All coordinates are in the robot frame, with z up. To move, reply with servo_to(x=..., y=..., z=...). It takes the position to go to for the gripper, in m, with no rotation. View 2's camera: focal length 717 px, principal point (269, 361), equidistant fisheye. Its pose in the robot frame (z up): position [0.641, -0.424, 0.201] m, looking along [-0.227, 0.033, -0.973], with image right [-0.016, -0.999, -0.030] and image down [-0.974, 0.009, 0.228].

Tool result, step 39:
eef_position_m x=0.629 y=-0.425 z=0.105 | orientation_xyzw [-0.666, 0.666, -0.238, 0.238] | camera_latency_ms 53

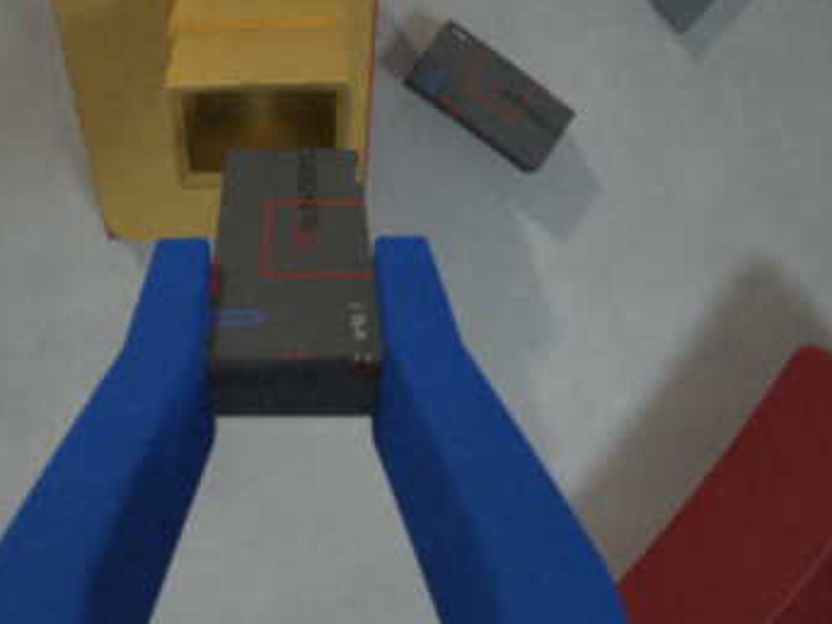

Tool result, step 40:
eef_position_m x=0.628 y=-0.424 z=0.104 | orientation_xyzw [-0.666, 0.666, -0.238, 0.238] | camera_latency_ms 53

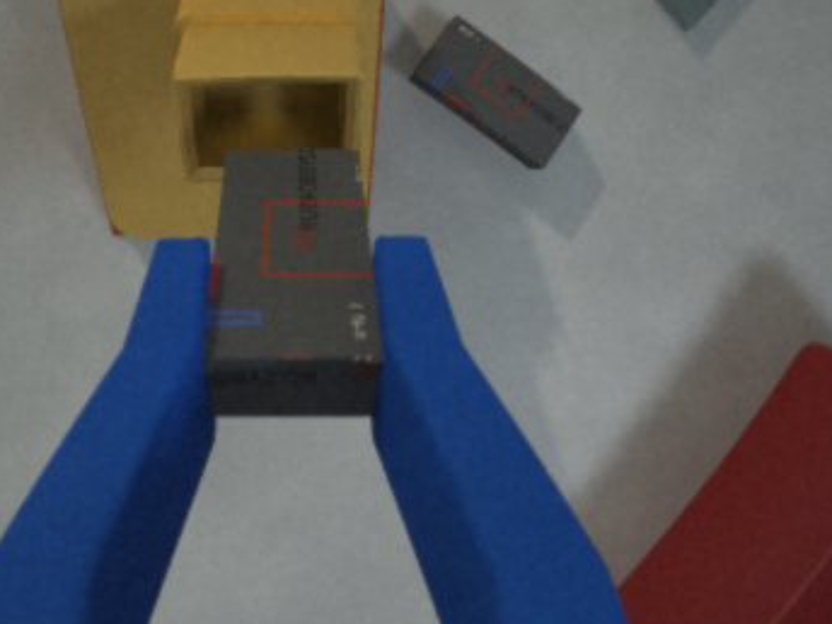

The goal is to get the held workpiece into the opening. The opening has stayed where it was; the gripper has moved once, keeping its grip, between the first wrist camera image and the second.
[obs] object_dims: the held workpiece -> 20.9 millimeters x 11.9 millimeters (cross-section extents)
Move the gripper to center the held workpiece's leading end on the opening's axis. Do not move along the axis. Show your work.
Now at x=0.628 y=-0.424 z=0.104
Move by x=0.003 y=0.004 z=0.002
x: 0.628 + 0.003 = 0.631
y: -0.424 + 0.004 = -0.420
z: 0.104 + 0.002 = 0.106
Answer: servo_to(x=0.631, y=-0.420, z=0.106)
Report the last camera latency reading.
53 ms
